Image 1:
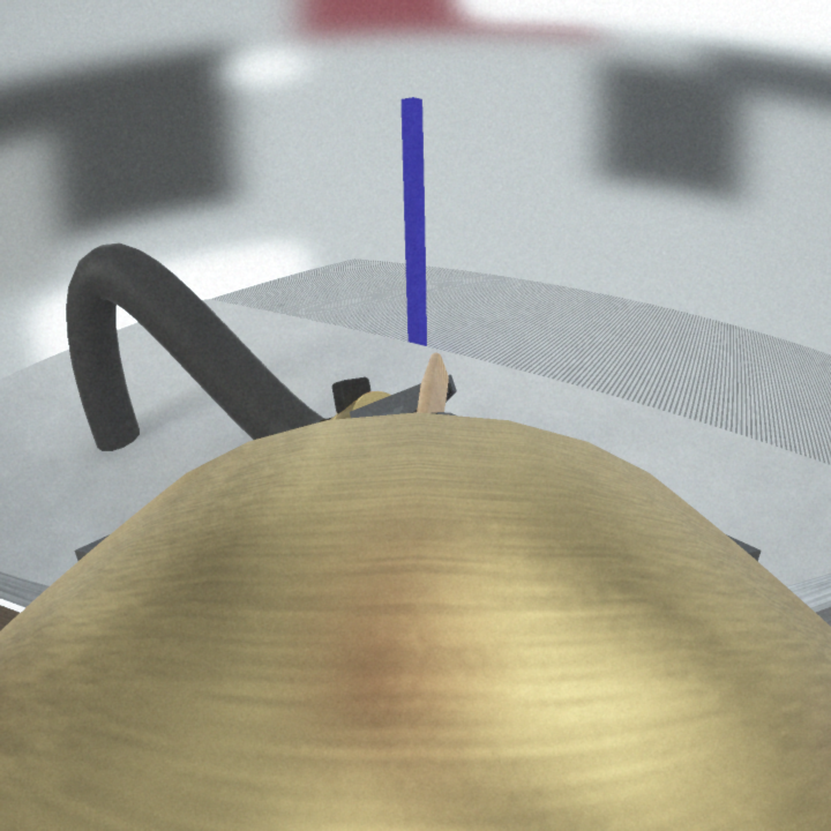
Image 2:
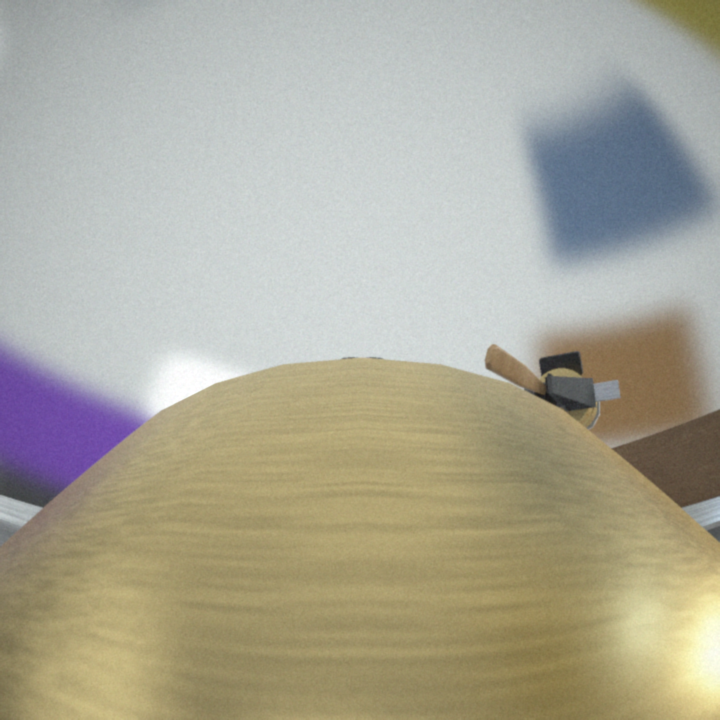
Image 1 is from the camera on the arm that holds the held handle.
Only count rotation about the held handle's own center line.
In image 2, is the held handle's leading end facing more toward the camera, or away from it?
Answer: toward
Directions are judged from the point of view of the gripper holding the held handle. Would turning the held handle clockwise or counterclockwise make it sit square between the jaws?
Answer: clockwise
